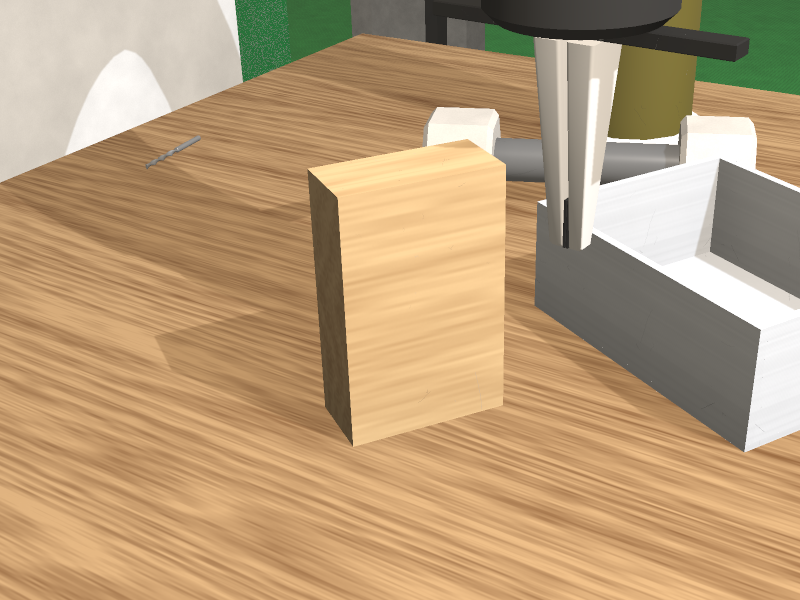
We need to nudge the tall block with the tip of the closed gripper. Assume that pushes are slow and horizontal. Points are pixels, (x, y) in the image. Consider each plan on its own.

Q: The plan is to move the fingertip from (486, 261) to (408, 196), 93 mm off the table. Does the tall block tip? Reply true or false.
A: true

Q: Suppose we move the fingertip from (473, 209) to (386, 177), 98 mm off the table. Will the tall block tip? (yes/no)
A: yes
